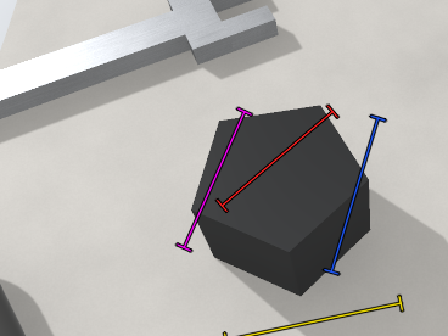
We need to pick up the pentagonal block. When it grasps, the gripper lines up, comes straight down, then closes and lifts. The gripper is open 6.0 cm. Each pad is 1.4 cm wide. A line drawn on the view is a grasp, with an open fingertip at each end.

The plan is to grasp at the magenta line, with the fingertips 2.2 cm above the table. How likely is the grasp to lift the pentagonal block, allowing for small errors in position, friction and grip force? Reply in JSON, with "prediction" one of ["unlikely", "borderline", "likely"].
{"prediction": "likely"}
